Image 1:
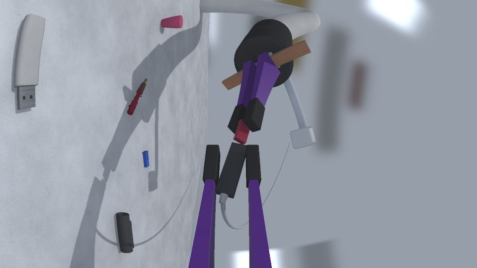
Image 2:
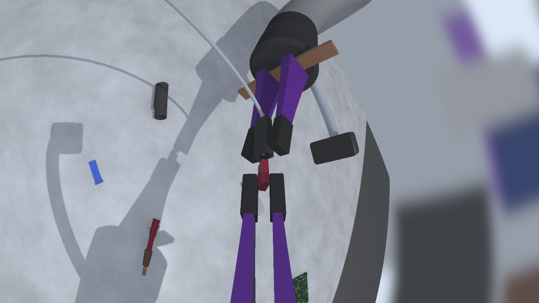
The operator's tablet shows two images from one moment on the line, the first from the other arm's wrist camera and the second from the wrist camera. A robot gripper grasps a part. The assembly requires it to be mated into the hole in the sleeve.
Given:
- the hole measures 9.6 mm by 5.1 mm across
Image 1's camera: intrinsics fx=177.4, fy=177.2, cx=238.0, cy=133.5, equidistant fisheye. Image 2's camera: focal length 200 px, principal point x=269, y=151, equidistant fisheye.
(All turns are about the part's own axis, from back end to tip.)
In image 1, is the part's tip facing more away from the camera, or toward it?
Toward
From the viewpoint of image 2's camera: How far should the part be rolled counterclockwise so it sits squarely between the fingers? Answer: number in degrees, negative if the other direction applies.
18
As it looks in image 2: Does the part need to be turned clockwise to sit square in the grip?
No
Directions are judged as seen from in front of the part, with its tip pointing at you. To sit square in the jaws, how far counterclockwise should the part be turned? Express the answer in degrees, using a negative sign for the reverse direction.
-18
